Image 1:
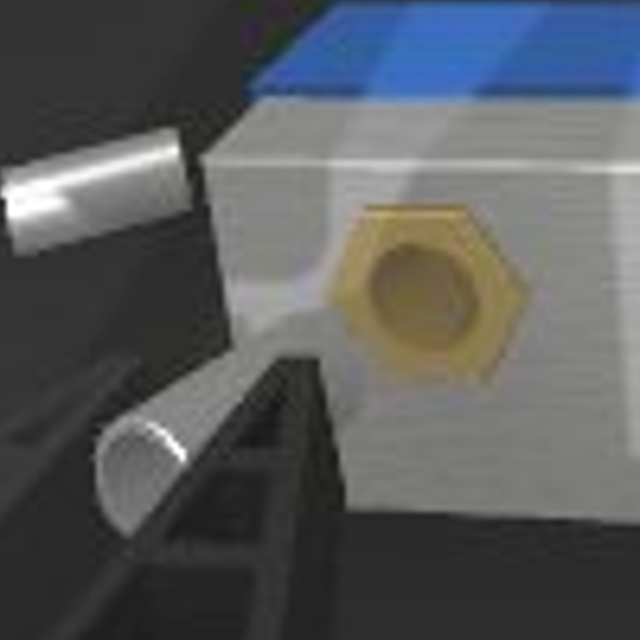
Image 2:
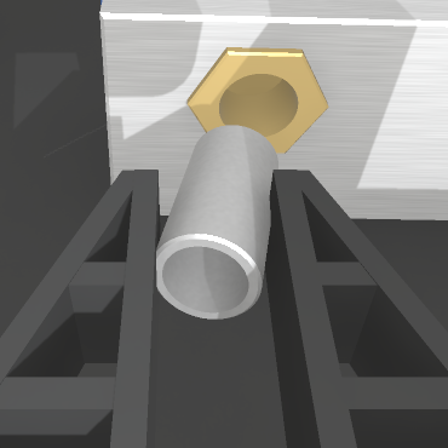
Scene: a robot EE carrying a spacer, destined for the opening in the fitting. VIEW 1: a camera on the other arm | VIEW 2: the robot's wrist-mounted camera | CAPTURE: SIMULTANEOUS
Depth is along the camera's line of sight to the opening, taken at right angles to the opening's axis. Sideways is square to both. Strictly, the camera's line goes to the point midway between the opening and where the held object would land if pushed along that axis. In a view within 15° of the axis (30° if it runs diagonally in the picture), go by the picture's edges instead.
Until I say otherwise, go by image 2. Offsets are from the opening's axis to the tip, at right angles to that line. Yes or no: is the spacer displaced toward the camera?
Yes
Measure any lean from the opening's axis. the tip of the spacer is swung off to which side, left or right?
right
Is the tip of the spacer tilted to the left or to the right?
The tip is tilted to the right.
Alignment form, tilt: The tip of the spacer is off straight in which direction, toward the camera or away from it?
The tip is off straight by 10° away from the camera.
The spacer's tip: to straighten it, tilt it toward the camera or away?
Toward, by 10°.
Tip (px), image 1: (316, 370)
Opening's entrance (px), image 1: (423, 298)
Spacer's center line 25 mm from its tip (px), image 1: (143, 483)
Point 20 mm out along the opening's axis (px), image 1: (344, 404)
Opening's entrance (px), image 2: (258, 107)
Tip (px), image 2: (234, 163)
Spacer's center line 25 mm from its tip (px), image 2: (205, 279)
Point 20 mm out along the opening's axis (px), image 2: (272, 188)
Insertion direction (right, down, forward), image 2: [0.00, -0.64, 0.77]
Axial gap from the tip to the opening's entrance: 15.8 mm
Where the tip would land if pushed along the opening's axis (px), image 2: (228, 101)
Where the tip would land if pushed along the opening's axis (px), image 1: (380, 289)
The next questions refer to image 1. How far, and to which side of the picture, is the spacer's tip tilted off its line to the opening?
15° to the right
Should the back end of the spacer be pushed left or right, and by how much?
Right, 15°
